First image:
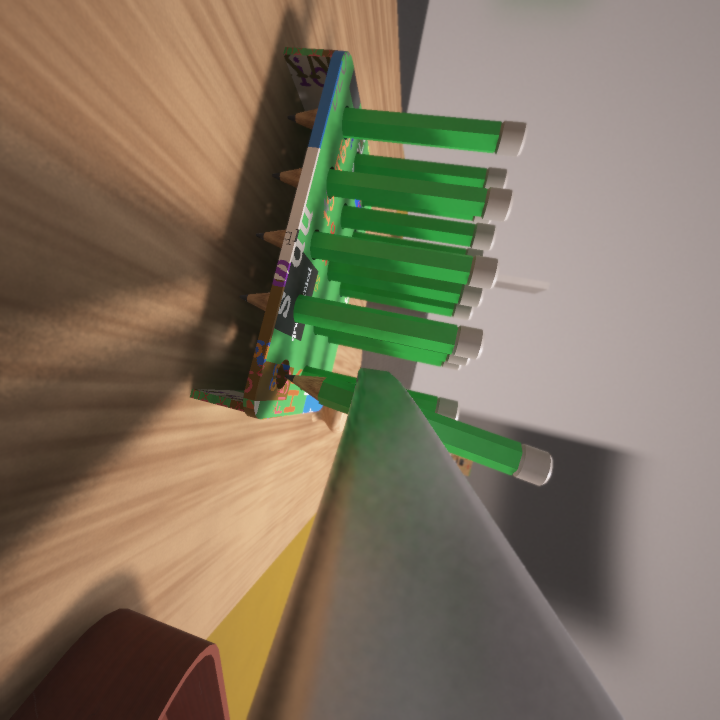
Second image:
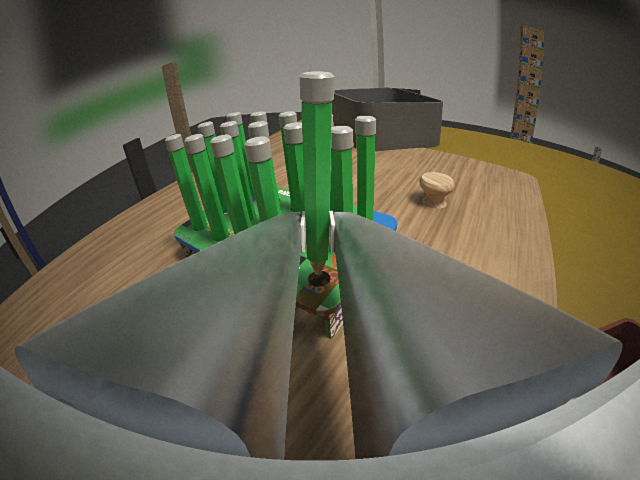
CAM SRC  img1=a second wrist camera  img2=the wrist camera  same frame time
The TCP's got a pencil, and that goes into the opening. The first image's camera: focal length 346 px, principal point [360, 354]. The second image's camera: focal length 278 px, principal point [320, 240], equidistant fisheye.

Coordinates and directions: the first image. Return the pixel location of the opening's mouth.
[283, 374]

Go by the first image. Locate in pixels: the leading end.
[285, 375]

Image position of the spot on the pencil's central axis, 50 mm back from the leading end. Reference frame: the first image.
[414, 422]

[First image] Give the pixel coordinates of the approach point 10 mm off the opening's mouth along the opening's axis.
[308, 380]

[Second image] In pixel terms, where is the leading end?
[318, 278]

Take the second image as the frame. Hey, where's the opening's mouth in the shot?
[319, 278]

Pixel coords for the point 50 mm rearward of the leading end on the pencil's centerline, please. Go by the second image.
[317, 189]

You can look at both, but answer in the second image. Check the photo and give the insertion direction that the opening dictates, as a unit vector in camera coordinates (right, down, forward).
[0.07, 0.80, 0.60]

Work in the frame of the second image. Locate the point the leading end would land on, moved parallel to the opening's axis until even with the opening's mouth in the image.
[318, 280]

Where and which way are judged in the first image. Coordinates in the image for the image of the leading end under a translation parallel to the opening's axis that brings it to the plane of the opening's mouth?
[281, 374]

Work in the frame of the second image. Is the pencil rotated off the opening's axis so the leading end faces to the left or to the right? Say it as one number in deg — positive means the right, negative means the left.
-4

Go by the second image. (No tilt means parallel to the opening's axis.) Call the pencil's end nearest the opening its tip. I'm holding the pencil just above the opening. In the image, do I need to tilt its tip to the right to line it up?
Yes

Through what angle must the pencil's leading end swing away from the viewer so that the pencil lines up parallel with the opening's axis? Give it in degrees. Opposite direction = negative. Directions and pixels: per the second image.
-5

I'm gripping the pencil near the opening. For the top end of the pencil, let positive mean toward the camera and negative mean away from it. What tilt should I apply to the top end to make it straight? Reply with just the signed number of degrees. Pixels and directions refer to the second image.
-5

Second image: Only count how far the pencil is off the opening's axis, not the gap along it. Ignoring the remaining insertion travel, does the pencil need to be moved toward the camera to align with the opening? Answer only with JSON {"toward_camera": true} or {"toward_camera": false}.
{"toward_camera": false}

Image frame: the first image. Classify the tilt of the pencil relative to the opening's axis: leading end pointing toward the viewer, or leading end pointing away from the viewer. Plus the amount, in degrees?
away, 1°
